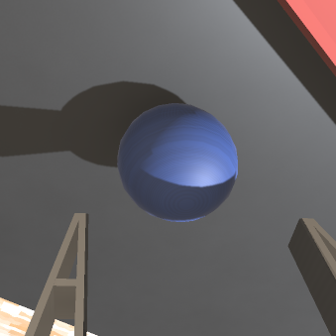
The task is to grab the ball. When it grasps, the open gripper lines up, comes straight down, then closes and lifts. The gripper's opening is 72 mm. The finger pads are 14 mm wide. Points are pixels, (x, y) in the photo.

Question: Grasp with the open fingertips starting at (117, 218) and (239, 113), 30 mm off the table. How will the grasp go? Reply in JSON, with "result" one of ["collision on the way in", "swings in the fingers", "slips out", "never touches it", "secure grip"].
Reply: {"result": "secure grip"}
